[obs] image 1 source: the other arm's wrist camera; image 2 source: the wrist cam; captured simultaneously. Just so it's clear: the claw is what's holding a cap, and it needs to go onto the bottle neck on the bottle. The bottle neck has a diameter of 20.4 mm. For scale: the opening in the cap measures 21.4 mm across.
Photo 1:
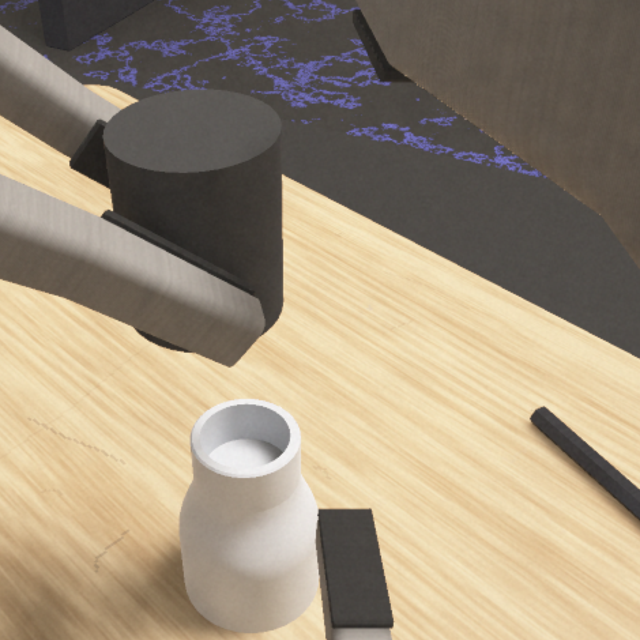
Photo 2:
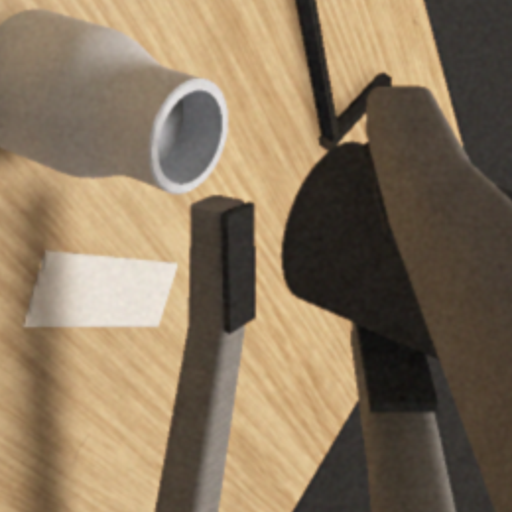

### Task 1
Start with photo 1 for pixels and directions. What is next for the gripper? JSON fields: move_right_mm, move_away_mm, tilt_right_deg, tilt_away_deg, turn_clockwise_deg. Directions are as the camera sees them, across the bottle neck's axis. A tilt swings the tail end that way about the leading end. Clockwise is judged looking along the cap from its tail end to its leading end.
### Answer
{"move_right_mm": 5.5, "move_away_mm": 2.9, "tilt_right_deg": 0, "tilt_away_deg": 0, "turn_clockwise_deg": 0}
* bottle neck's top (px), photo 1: [245, 435]
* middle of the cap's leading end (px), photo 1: [205, 304]
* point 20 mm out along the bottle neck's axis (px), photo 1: [241, 352]
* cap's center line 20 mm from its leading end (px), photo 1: [197, 196]
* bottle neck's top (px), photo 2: [191, 137]
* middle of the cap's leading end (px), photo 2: [330, 221]
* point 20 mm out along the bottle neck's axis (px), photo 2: [284, 170]
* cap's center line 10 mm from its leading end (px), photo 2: [386, 242]
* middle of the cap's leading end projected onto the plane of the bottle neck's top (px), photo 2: [169, 161]
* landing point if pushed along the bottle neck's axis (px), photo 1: [215, 448]
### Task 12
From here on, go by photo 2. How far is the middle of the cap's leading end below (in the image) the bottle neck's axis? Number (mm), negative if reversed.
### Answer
5.0
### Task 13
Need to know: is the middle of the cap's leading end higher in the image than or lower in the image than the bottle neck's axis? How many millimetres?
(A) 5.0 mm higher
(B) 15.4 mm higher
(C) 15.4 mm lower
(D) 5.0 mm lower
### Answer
D
